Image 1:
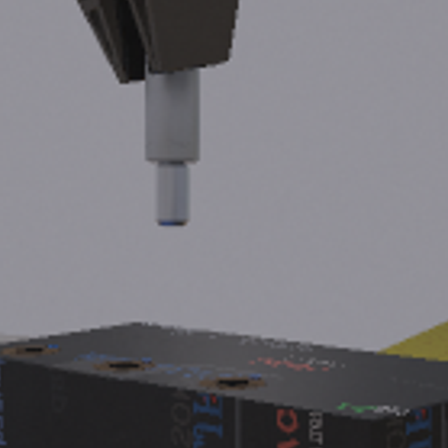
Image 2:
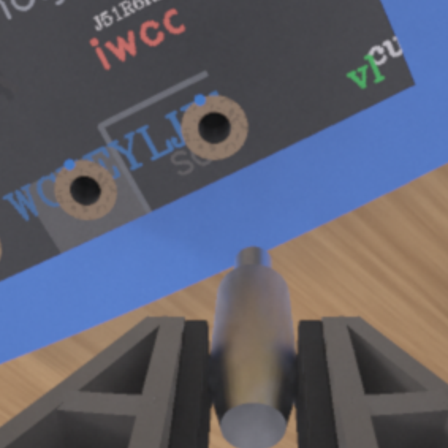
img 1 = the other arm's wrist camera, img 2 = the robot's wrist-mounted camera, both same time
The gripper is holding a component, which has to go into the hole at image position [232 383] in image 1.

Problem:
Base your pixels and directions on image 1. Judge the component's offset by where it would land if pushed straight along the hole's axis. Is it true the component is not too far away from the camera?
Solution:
Yes
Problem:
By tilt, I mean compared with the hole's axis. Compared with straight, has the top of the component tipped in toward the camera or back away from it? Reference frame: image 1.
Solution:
It has tipped 5 degrees back away from the camera.
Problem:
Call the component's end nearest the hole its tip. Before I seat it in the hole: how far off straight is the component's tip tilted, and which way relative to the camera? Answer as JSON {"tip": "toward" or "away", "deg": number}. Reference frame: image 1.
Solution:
{"tip": "toward", "deg": 5}
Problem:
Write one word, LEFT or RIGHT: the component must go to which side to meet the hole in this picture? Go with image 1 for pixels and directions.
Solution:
RIGHT
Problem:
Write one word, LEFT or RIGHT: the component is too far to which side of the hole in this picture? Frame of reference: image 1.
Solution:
LEFT
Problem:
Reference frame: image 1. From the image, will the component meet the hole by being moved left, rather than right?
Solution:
No
